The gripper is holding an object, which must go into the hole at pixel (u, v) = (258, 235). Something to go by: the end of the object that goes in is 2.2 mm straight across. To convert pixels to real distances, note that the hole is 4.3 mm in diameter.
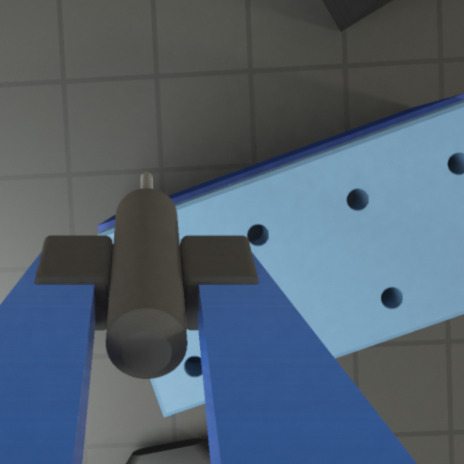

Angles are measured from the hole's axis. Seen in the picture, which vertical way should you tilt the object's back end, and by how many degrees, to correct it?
Up, 20.2°

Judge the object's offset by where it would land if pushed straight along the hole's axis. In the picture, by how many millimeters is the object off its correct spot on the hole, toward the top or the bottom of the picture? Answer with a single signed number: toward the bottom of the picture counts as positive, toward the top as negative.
-12 mm

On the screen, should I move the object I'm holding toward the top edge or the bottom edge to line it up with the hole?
bottom

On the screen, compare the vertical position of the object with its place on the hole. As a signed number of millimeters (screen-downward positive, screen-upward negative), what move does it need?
+12 mm

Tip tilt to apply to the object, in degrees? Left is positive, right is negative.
-2.1°

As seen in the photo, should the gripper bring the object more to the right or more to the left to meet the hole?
It should bring it more to the right.

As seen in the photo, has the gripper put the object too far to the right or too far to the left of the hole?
It has put it too far to the left.

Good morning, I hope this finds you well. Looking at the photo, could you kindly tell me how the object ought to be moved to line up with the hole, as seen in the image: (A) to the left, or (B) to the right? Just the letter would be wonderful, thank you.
B
